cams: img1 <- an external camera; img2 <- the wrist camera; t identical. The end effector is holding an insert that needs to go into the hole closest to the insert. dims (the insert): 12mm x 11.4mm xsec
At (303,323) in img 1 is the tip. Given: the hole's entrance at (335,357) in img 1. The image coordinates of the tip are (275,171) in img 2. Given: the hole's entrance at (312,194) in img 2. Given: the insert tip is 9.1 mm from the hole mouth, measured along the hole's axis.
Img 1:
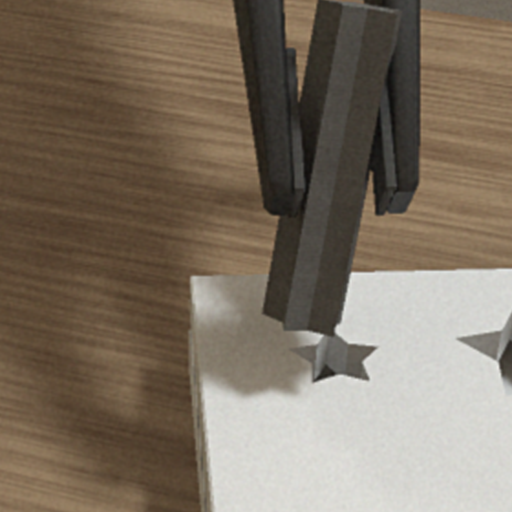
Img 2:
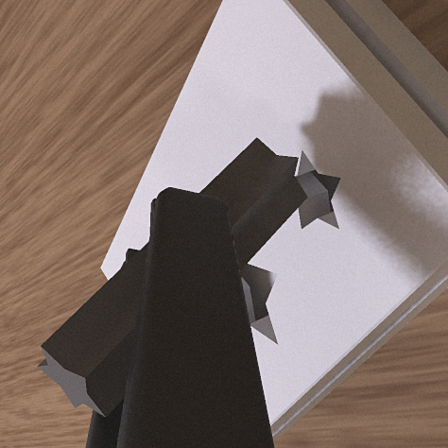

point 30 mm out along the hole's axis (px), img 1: (351,189)
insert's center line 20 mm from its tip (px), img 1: (328,190)
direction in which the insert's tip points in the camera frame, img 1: [-0.15, 0.95, 0.28]
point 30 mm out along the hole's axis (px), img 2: (165,250)
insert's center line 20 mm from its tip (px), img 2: (196,252)
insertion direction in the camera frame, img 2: [0.79, -0.29, 0.54]
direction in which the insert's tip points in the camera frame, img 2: [0.62, -0.60, 0.50]
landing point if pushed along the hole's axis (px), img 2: (316,157)
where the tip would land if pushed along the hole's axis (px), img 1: (299,371)

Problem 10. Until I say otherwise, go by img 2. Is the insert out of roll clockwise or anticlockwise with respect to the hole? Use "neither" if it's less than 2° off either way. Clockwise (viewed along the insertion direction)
neither

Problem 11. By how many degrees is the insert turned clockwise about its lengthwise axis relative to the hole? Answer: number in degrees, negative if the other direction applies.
1

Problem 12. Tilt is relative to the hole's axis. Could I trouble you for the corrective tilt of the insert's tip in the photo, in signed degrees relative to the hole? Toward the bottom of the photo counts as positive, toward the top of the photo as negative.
+21°

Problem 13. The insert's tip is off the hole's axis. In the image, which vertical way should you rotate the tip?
Down

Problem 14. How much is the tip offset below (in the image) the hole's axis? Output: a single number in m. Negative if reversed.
-0.005

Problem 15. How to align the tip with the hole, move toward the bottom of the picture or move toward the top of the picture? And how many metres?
0.005 m down

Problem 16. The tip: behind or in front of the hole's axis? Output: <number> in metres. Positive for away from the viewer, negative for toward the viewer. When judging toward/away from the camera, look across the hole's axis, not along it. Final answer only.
-0.004

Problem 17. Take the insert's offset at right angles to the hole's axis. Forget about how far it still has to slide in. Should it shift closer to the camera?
No

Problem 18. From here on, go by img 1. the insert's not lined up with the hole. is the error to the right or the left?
to the left
